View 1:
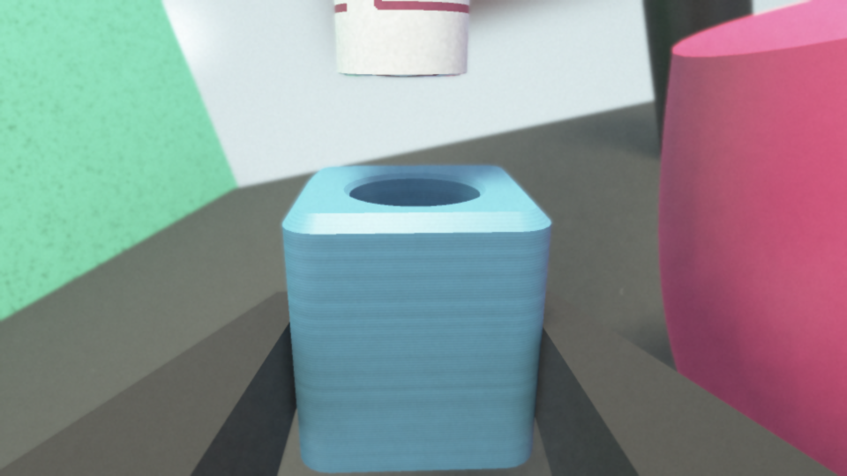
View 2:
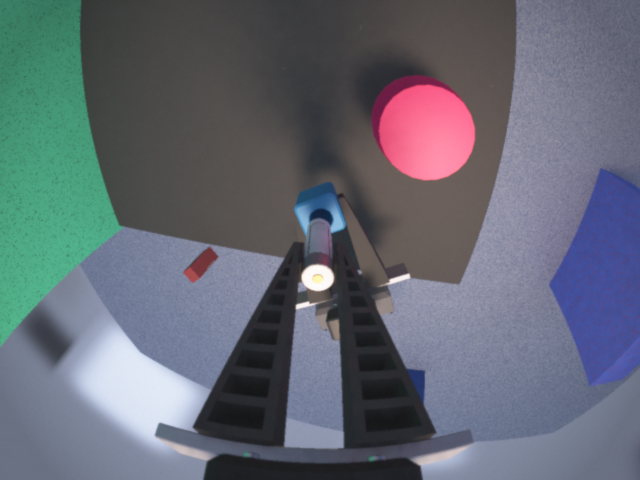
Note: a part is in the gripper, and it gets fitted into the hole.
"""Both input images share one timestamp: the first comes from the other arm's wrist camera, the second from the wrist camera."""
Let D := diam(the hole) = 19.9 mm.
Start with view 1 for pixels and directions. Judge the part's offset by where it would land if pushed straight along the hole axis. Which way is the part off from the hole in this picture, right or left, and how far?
Left, 1.8 mm
